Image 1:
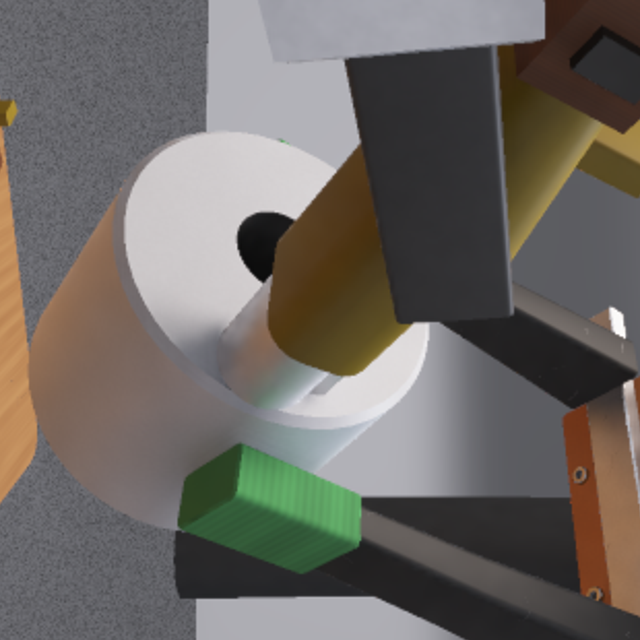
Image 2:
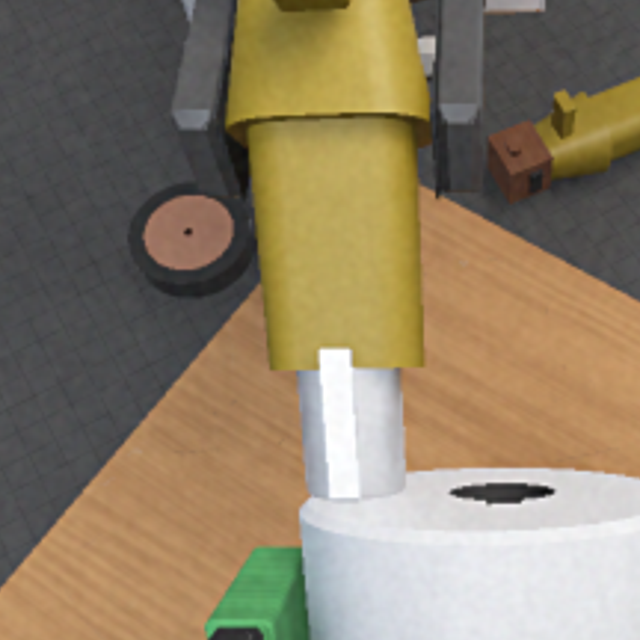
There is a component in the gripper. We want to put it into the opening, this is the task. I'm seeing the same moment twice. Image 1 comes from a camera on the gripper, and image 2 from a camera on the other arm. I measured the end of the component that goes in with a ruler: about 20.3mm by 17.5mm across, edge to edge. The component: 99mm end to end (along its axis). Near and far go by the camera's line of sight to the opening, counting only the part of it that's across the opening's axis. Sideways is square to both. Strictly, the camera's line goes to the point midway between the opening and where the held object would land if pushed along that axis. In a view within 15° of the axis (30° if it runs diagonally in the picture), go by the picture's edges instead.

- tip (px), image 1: (262, 365)
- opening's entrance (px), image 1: (282, 252)
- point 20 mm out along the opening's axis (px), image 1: (336, 189)
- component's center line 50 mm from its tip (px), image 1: (426, 192)
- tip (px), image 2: (357, 491)
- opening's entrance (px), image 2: (502, 491)
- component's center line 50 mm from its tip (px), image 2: (336, 173)
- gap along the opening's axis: 0.2 mm
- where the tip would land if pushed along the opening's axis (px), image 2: (357, 492)
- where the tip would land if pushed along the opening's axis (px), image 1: (262, 365)
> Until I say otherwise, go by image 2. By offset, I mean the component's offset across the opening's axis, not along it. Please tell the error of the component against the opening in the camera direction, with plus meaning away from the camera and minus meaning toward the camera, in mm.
+3.3 mm
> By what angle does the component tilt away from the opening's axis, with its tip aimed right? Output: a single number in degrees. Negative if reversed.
0
